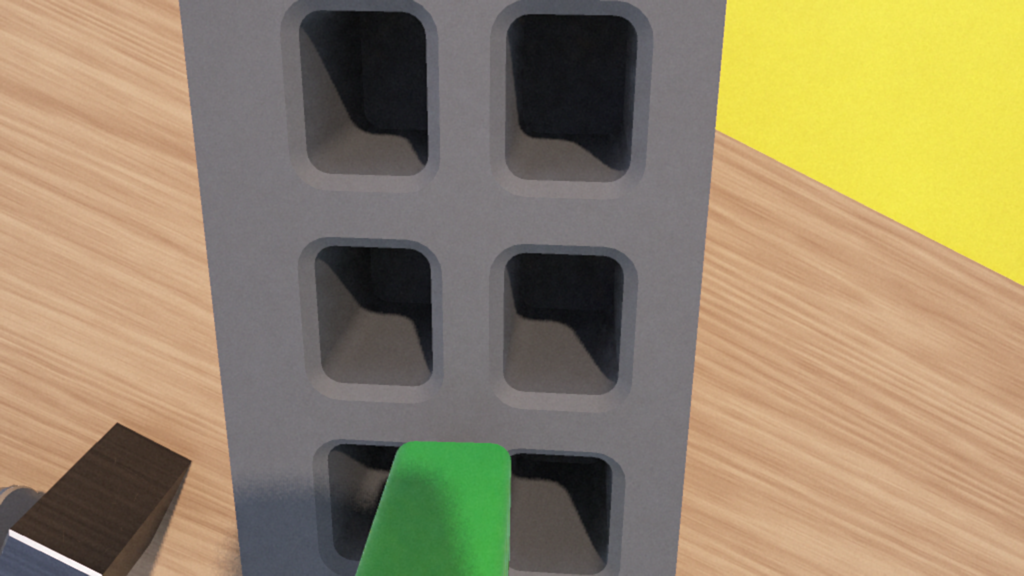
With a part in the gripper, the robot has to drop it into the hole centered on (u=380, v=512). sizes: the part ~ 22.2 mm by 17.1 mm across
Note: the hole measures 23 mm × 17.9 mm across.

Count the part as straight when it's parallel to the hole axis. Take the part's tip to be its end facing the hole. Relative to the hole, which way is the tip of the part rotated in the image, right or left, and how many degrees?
Left, 2 degrees
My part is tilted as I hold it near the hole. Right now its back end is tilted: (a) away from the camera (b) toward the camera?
b
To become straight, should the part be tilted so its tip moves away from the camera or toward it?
It should be tilted so its tip moves toward the camera.
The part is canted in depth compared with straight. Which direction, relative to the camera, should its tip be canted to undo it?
Toward the camera
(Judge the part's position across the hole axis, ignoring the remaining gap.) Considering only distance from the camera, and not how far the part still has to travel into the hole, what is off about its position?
It is too close to the camera
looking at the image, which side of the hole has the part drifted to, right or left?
right
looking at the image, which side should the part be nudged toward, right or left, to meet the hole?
left
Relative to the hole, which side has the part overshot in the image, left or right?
Right
